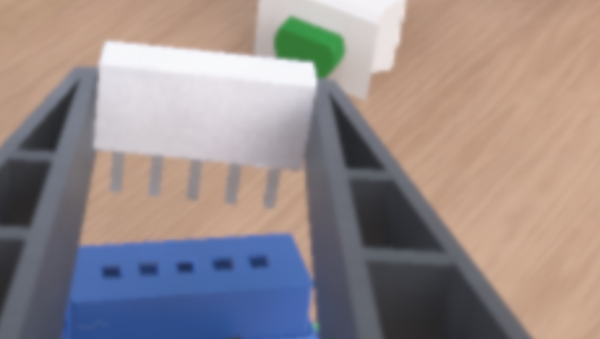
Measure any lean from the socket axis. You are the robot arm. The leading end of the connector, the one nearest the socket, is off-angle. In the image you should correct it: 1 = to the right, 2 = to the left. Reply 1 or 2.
1
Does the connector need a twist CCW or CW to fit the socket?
It needs a 12° twist CCW.
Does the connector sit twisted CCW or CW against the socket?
It sits twisted 12° CW.
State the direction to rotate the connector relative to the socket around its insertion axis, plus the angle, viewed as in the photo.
counterclockwise, 12°
